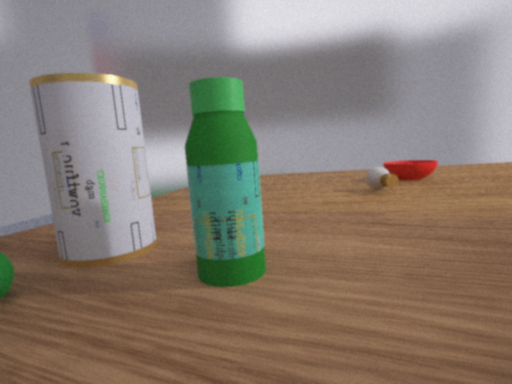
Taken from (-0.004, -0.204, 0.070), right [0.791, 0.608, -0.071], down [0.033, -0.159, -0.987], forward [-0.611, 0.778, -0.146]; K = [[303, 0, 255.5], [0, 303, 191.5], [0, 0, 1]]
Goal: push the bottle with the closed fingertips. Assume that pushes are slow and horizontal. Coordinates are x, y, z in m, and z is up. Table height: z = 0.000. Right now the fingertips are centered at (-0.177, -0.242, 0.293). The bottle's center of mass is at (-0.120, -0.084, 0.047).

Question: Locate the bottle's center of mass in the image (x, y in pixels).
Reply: (225, 191)
